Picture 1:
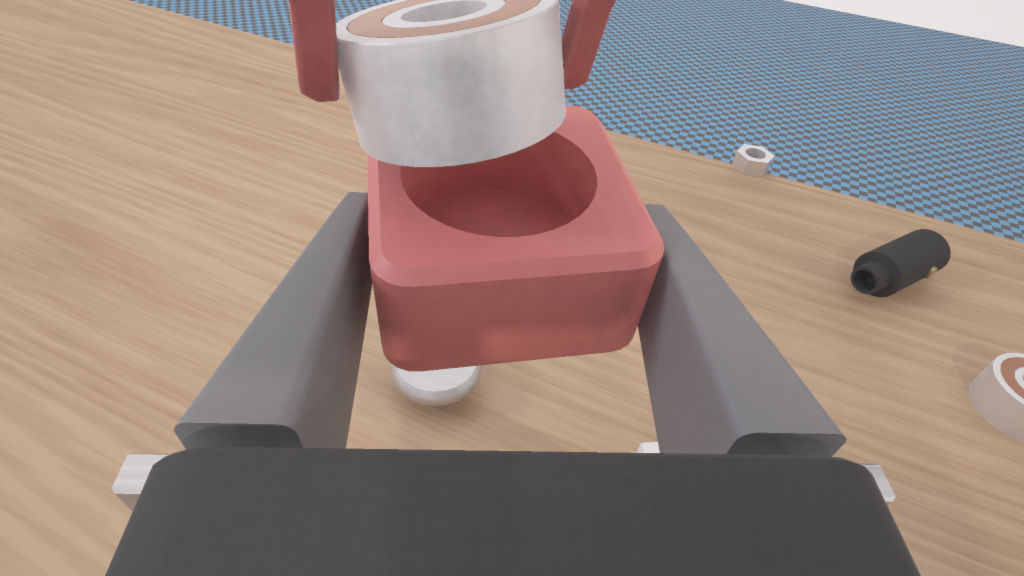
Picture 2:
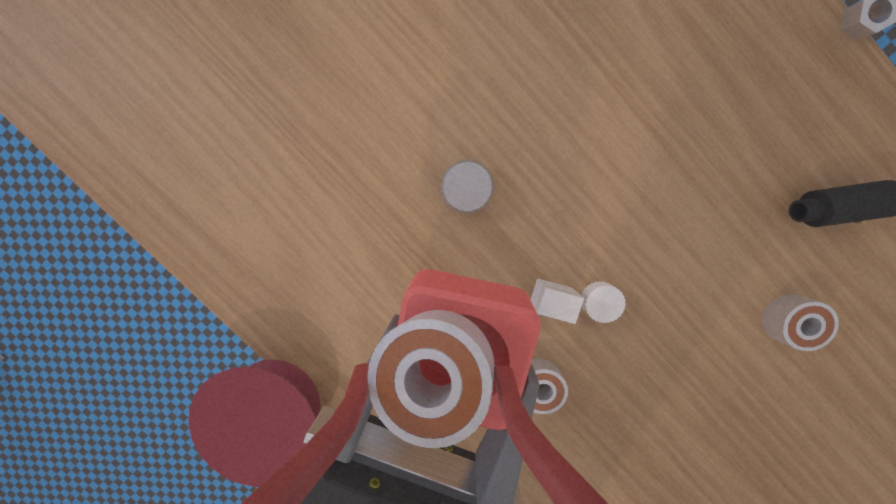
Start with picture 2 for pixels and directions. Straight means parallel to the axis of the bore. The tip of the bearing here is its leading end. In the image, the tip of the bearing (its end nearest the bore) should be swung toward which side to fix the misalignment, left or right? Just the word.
left

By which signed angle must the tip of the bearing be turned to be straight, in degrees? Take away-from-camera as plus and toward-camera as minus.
-13°

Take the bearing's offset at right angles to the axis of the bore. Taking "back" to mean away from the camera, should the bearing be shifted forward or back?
back

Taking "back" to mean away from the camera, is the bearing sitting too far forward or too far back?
too far forward

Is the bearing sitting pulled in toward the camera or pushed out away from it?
Pulled in toward the camera, 4 mm.

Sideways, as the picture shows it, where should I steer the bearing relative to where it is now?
Further right
